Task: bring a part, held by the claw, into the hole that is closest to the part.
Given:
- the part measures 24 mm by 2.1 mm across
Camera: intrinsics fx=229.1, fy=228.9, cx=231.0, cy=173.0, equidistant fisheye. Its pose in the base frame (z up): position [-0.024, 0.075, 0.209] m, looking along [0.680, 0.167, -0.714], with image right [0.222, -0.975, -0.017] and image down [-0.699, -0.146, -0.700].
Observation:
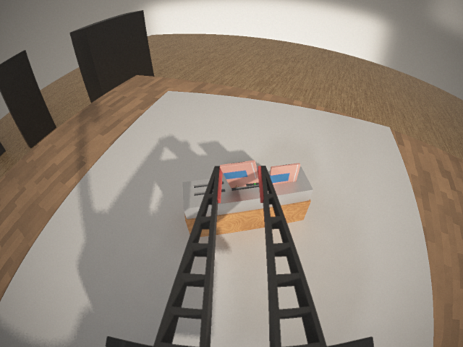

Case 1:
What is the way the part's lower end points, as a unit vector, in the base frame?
[0.27, -0.16, -0.95]
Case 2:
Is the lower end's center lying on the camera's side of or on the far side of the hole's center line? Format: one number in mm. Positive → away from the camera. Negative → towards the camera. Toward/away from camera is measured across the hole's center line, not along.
-1.4
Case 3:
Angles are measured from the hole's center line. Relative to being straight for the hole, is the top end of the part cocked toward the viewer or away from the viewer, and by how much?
Toward the viewer, 14.7°
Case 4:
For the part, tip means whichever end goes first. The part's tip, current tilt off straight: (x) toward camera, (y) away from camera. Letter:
y
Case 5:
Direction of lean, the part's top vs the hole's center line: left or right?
left
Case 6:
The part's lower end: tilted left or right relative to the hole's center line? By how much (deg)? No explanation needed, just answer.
right, 11.2°
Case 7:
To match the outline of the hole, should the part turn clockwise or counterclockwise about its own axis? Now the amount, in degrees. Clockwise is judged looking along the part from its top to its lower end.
counterclockwise, 10.5°
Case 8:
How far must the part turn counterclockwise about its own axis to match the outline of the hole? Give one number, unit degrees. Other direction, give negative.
10.5
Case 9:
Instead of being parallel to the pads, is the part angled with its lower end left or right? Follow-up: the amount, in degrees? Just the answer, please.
right, 11.6°
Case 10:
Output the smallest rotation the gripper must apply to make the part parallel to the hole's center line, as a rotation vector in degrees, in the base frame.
[9, 16, 0]
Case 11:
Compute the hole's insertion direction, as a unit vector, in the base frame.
[0.00, 0.00, -1.00]
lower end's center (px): [245, 185]
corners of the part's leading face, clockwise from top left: [230, 185], [260, 182], [260, 184], [230, 188]
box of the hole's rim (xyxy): [231, 183, 262, 190]
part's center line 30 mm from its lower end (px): [237, 165]
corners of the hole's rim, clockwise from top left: [231, 187], [261, 183], [262, 186], [232, 190]
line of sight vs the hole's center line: 41.0°
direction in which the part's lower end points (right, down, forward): [0.23, 0.49, 0.84]
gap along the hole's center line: 3.9 mm
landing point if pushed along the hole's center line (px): [245, 188]
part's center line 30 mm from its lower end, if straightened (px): [246, 156]
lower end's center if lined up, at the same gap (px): [247, 184]
